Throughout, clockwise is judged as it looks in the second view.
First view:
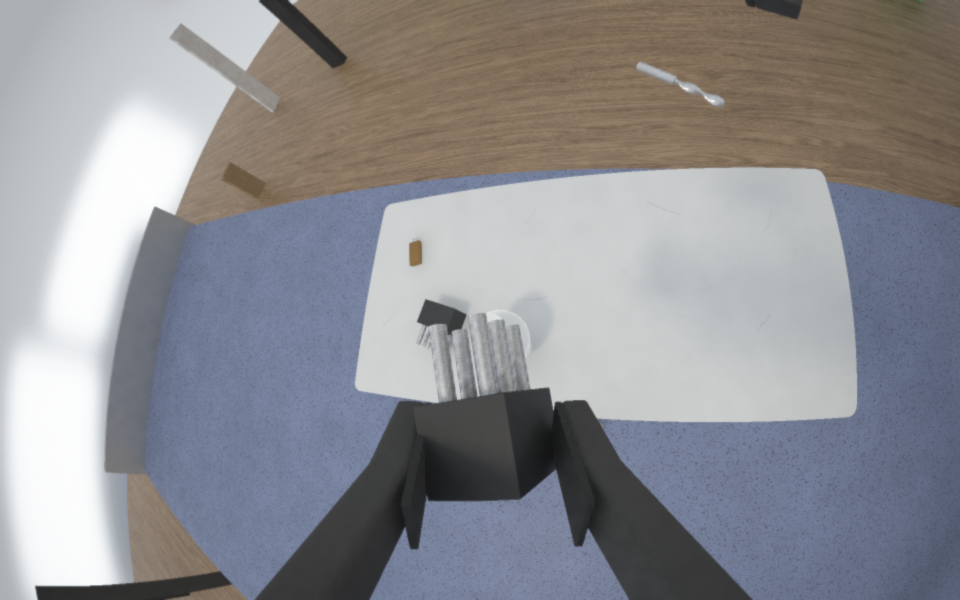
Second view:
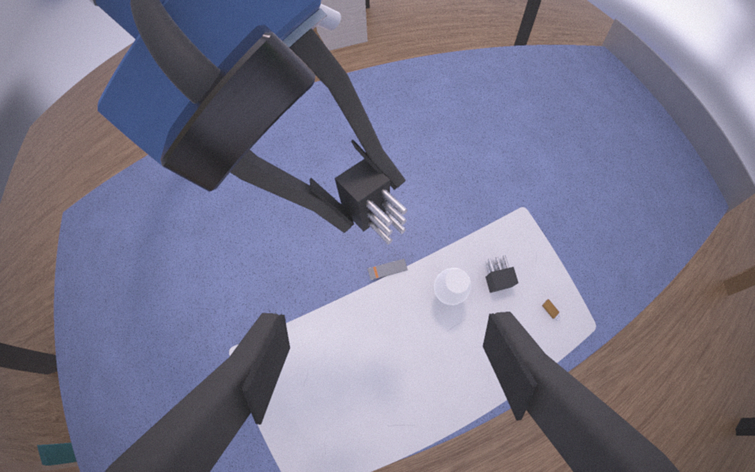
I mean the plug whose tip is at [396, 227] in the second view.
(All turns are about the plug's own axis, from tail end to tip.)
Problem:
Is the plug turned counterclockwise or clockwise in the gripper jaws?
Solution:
clockwise
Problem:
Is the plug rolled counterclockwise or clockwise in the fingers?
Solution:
clockwise
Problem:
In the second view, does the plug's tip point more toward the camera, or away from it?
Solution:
toward
